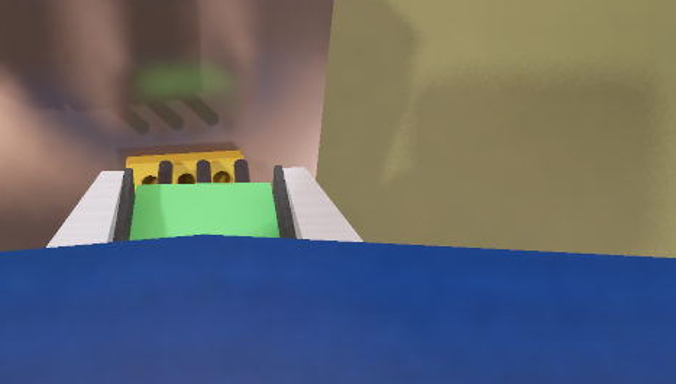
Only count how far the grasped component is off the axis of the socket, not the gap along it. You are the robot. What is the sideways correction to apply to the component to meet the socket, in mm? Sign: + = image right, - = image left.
-3 mm

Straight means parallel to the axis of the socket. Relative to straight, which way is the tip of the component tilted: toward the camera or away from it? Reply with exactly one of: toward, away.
toward

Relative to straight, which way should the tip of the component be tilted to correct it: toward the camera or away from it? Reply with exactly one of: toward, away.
away

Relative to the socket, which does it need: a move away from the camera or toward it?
away

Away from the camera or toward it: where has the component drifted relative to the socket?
Toward it

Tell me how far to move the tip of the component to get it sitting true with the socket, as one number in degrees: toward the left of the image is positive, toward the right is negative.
5°
